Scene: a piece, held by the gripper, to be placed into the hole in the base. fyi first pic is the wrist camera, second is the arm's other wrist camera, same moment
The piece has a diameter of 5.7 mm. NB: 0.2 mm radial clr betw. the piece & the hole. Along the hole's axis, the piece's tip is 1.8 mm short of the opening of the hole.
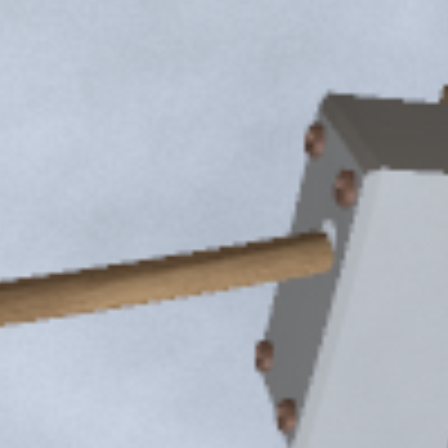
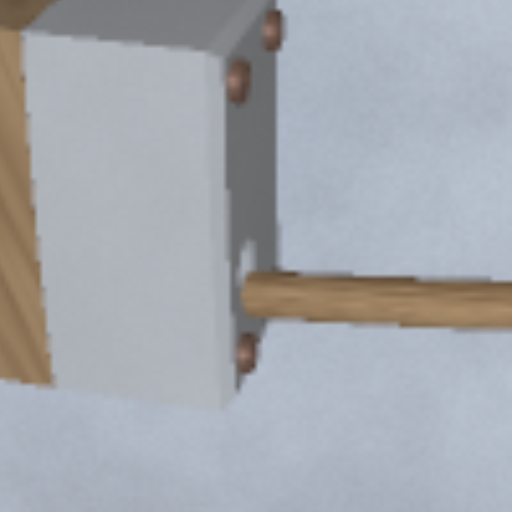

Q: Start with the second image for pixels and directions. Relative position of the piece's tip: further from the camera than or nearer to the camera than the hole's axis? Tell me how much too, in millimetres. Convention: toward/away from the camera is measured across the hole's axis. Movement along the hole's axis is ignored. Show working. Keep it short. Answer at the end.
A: The second image: tip at x=252, y=294, hole at x=246, y=266
The first image: tip at x=324, y=250, hole at x=326, y=244
Let g be the gap along the axis, d the offset away from the second image's camera, and s the offset downward in the second image
s ≈ 3.2 mm
In the second image it looks 1.0 mm out along the axis: 0.97 g + 0.23 d = 1.0
In the first image it looks 0.9 mm across the axis (down is positive): -0.84 d - 0.54 s = 0.9
Solving: g = 1.8 mm, d = -3.1 mm
=> nearer, 3.1 mm
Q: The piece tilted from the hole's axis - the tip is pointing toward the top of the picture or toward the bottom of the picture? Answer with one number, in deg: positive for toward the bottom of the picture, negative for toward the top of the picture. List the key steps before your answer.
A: Tip at x=252, y=294
30 mm back along its center line: x=490, y=305
If it were straight, that would be at x=500, y=320
The difference has a component of 14.7 px toward the top of the picture
At about 8.59 px/mm, that's 14.7 / 8.59 = 1.7 mm
Its rear end leans asin(1.7 / 30) = 3° that way, so its tip points toward the bottom of the picture
=> 3
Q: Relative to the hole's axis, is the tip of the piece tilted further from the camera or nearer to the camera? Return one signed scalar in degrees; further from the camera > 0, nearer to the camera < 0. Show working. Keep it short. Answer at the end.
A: If it were straight, the piece would be seen about 77° from end-on
It's seen about 64° from end-on
Its rear end leans 77 - 64 = 13° nearer to the camera, so its tip points further from the camera
=> 13
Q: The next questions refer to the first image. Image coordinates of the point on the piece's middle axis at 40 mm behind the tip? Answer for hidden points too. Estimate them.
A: x=34, y=298
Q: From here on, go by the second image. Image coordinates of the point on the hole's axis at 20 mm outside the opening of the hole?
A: x=407, y=284
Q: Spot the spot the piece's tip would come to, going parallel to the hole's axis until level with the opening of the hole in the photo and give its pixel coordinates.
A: x=237, y=292
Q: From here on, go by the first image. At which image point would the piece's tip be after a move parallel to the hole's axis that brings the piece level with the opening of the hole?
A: x=336, y=251
